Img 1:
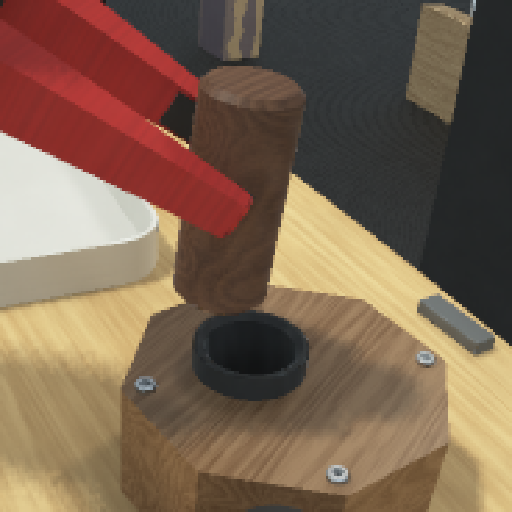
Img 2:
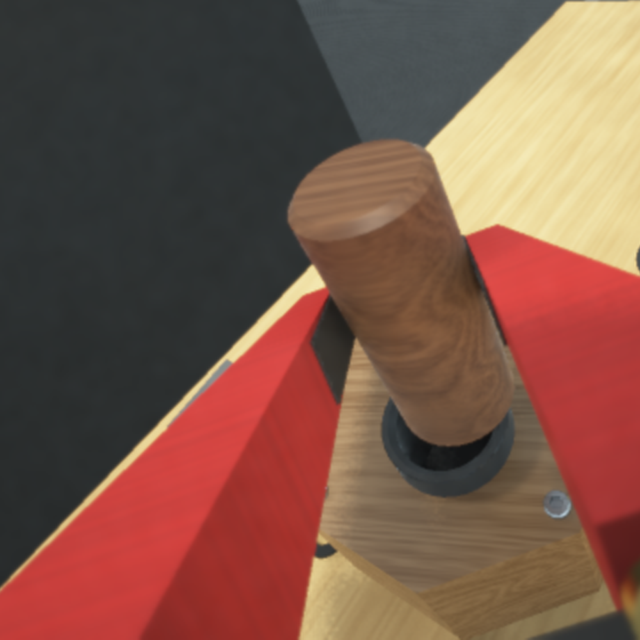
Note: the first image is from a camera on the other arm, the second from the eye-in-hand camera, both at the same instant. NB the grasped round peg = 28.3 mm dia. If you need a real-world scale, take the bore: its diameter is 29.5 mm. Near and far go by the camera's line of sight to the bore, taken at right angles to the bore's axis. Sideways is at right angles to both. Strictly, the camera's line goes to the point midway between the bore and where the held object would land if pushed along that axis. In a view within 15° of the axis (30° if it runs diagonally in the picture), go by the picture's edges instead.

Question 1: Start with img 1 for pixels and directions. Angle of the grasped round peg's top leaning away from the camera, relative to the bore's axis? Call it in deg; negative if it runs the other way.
-1

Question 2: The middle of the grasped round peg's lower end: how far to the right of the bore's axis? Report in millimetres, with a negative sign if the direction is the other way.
-11.4

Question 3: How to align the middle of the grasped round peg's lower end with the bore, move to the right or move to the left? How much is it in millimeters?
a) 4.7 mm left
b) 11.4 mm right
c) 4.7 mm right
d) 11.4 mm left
b

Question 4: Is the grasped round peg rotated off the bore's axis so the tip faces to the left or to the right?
Left

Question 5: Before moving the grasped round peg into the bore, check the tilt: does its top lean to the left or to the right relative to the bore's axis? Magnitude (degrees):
Right, 4°

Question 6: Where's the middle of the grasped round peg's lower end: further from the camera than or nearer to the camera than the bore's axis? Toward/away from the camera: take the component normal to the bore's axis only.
Nearer

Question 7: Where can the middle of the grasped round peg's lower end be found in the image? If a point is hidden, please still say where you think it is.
(219, 290)

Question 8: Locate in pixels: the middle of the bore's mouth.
(251, 342)

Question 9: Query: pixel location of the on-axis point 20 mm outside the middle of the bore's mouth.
(257, 289)

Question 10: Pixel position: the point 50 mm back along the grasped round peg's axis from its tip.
(244, 139)

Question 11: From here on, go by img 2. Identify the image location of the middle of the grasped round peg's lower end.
(458, 395)

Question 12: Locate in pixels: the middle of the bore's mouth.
(442, 416)

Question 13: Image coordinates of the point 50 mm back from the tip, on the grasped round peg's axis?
(388, 246)

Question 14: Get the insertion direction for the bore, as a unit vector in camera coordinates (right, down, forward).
[0.31, 0.72, 0.62]

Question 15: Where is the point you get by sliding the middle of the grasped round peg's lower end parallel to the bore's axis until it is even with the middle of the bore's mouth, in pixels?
(480, 439)

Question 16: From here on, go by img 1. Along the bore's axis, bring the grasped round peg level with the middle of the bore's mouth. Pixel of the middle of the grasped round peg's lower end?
(214, 351)
